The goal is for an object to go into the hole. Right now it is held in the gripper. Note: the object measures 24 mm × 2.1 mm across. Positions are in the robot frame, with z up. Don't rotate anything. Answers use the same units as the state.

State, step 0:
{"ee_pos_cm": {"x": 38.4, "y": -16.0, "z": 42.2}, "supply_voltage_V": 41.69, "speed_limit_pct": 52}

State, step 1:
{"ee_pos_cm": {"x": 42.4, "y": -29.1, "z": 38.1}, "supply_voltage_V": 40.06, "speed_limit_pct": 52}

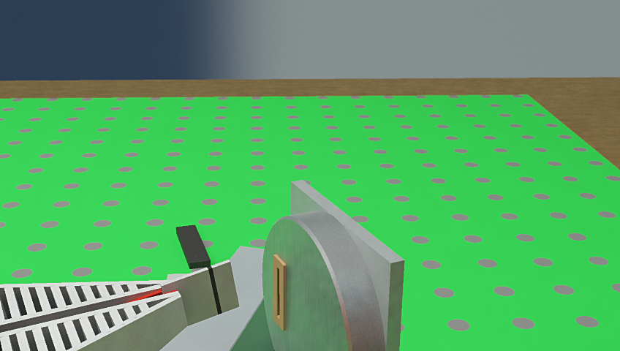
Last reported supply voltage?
40.06 V
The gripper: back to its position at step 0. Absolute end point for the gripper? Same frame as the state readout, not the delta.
{"x": 38.4, "y": -16.0, "z": 42.2}
